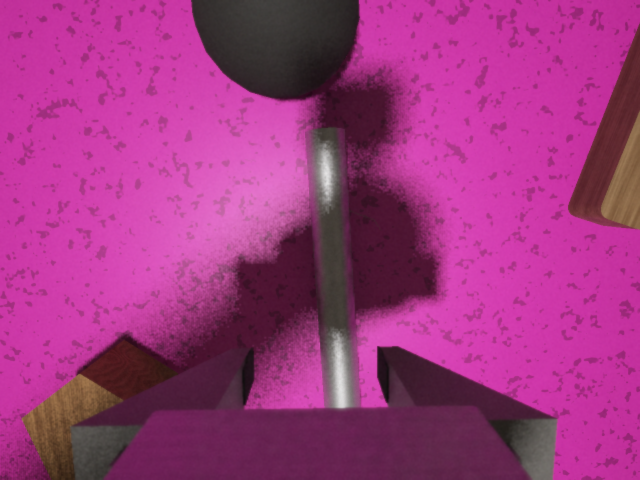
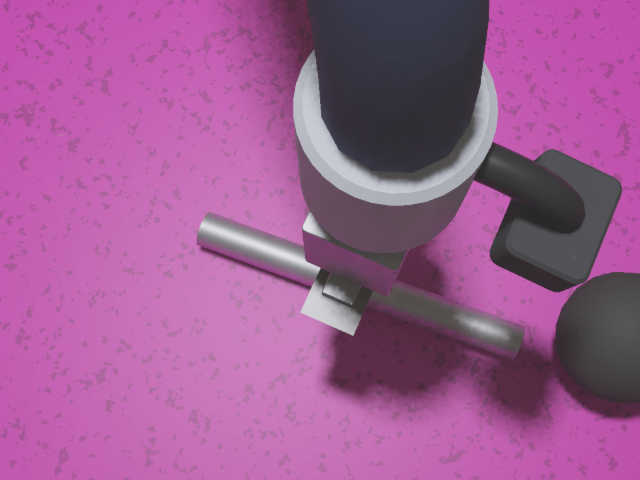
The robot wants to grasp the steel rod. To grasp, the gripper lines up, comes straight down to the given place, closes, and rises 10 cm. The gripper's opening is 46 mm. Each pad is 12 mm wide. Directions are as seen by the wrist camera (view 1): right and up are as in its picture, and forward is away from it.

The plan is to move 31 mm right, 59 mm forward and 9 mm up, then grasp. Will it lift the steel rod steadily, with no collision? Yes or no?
No

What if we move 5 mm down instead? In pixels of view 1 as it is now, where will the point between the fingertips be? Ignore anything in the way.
(315, 374)

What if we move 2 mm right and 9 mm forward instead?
(321, 354)

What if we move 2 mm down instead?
(315, 368)
